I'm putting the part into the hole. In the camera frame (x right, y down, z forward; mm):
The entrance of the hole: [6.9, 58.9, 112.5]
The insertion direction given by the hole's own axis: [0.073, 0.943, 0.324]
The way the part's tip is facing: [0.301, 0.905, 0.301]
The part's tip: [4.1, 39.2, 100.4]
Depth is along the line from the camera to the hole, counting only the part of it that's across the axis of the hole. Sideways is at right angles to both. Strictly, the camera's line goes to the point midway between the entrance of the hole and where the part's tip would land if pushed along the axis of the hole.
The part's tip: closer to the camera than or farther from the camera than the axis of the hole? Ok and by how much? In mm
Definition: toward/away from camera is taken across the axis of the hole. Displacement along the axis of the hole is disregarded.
closer, 5.1 mm
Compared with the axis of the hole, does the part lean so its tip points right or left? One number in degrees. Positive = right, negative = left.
13
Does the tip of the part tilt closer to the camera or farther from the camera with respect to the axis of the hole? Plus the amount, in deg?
closer, 1°
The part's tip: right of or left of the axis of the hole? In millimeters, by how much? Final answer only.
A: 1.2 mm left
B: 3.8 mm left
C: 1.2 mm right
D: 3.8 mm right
A
